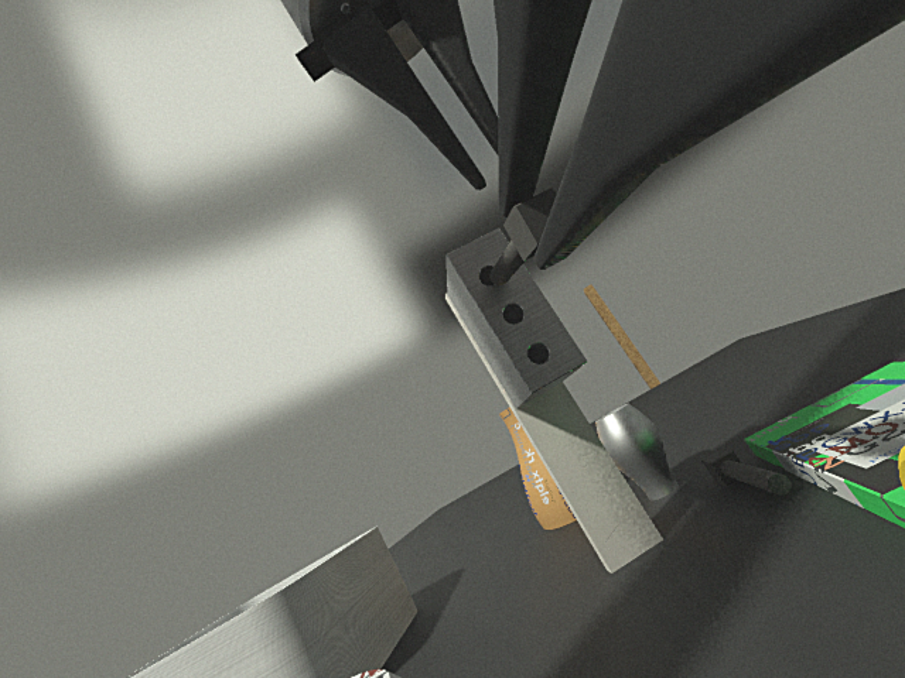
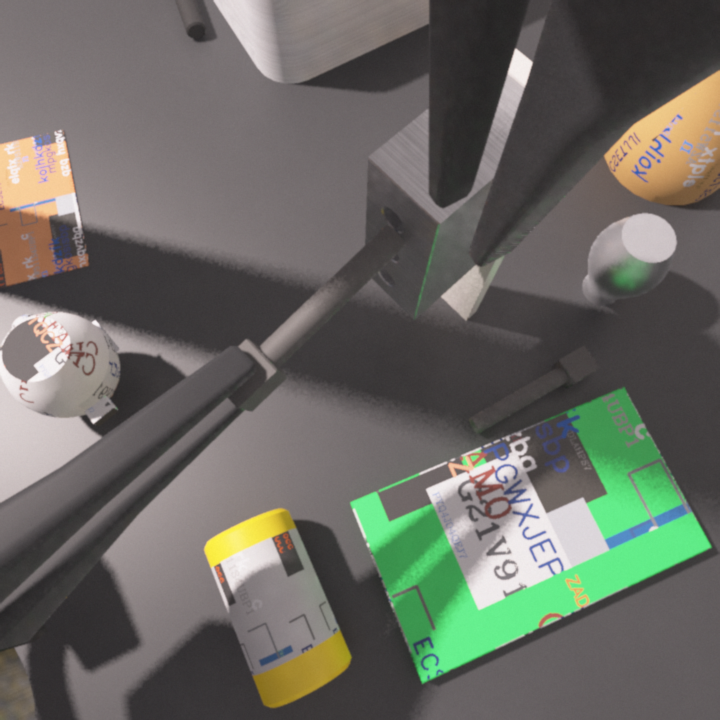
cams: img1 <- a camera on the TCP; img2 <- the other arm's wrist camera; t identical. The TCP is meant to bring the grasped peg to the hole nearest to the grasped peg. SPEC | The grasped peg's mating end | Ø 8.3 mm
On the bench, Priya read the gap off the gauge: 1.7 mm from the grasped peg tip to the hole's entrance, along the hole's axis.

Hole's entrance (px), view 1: [489, 275]
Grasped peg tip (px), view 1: [499, 275]
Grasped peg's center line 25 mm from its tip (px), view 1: [512, 258]
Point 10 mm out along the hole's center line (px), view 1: [491, 265]
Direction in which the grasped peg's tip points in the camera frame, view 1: [-0.09, 0.12, 0.99]
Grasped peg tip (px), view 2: [395, 235]
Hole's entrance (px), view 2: [392, 220]
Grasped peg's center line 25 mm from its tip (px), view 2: [334, 294]
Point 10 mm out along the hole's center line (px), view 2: [367, 241]
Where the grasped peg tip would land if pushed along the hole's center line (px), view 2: [399, 232]
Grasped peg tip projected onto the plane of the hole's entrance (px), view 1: [499, 277]

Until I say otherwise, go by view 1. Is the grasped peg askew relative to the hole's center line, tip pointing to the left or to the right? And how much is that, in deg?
Left, 7 degrees

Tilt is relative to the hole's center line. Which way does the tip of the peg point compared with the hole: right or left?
Left

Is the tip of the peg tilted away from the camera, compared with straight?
Yes

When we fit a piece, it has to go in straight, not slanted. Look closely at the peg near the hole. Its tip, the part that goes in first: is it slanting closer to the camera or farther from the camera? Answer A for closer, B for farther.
B
